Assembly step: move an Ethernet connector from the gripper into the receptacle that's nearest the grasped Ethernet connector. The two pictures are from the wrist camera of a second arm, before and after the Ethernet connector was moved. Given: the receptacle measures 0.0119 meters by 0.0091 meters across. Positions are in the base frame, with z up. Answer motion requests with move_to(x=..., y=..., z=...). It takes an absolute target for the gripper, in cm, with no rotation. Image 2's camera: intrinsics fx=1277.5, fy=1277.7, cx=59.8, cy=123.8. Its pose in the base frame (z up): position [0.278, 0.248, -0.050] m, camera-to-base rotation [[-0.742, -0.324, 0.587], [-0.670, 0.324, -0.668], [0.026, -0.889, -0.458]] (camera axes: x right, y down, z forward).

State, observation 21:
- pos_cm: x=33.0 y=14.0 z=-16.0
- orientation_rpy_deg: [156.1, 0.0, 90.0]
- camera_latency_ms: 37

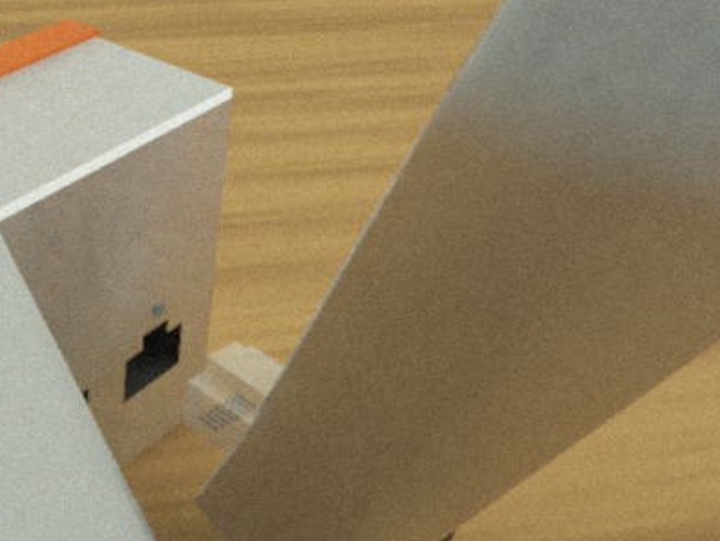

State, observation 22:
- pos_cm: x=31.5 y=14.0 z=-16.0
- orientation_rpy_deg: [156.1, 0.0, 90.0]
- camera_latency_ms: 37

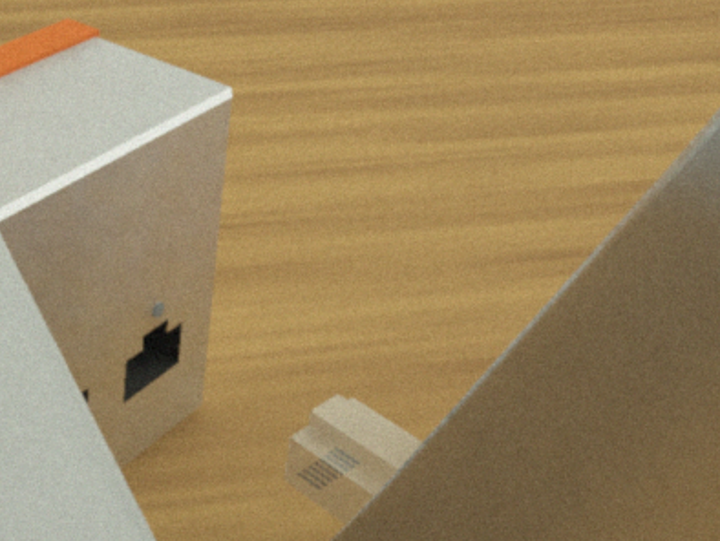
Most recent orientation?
[156.1, 0.0, 90.0]

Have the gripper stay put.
move_to(x=31.5, y=14.0, z=-16.0)
